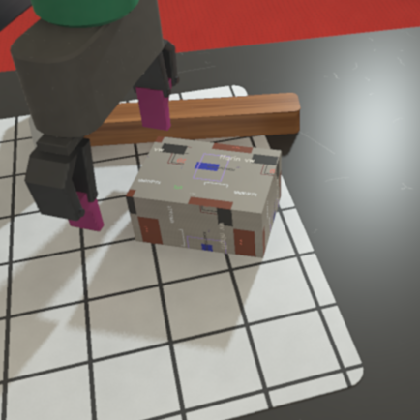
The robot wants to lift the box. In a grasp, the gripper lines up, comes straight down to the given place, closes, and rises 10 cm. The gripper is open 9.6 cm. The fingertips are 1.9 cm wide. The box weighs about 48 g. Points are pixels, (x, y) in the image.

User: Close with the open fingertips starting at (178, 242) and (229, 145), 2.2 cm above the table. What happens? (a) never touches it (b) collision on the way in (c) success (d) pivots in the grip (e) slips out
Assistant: c
